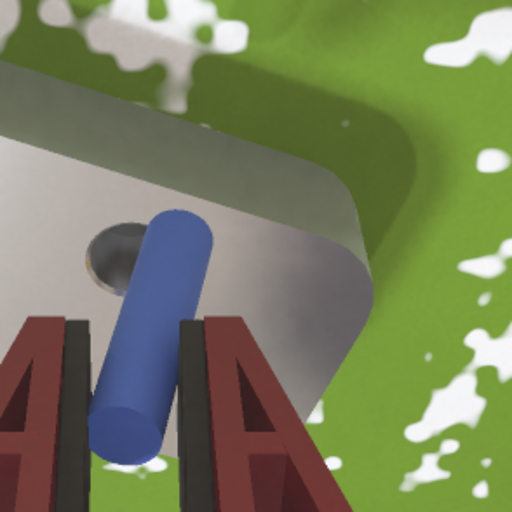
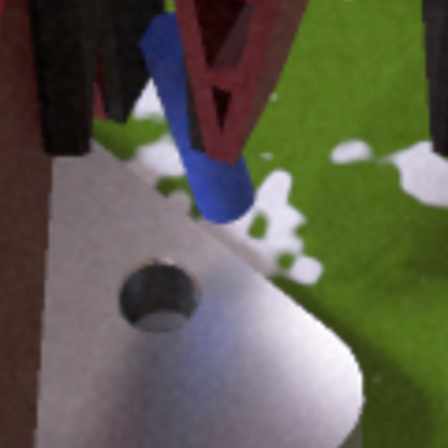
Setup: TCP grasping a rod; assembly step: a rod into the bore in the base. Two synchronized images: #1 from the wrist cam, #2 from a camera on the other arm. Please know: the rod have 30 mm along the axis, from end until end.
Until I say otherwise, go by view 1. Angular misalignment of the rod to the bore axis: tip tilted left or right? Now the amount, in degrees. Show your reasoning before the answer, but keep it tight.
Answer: Tip at [179, 238]
20 mm back along its center line: [143, 363]
If it were straight, that would be at [185, 364]
The difference has a component of 41.9 px left
At about 10.98 px/mm, that's 41.9 / 10.98 = 3.8 mm
Its back end leans asin(3.8 / 20) = 11° that way, so its tip points right
So: right, 11°
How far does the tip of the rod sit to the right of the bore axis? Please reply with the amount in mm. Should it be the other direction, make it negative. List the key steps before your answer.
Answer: Tip at [179, 238], bore at [130, 260]
Gap along the axis ≈ 9.7 mm
Pushed straight in, it lands at [177, 186]
Its miss has a component of 47.8 px right
Scale that way ≈ 9.08 px/mm
Offset = 47.8 / 9.08 = 5.3 mm
So: 5.3
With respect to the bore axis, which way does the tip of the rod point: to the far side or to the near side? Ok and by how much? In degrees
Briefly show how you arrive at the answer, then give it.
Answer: If it were straight, the rod would be seen about 35° from end-on
It's seen about 36° from end-on
Its back end leans 36 - 35 = 1° to the far side, so its tip points to the near side
So: near side, 1°
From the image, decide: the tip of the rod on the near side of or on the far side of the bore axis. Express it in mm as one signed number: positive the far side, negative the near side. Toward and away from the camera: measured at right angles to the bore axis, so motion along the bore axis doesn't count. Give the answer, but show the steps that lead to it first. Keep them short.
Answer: View 1: tip at [179, 238], bore at [130, 260]
View 2: tip at [226, 199], bore at [158, 294]
Let g be the gap along the axis, d the offset away from view 1's camera, and s the offset to the right in view 1
s ≈ 5.3 mm
In view 1 it looks -2.3 mm out along the axis: 0.58 g + 0.81 d - 0.02 s = -2.3
In view 2 it looks 10.0 mm out along the axis: 0.52 g - 0.75 d - 0.41 s = 10.0
Solving: g = 9.6 mm, d = -9.6 mm
So: -9.6
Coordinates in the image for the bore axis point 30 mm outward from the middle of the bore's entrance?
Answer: [130, 444]
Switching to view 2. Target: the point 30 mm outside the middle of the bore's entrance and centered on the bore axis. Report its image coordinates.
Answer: [143, 150]
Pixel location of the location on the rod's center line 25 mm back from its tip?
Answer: [179, 63]
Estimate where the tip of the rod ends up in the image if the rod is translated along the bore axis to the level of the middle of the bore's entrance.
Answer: [229, 244]
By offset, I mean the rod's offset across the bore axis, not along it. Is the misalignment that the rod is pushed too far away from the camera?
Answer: Yes
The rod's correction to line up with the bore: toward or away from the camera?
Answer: Toward
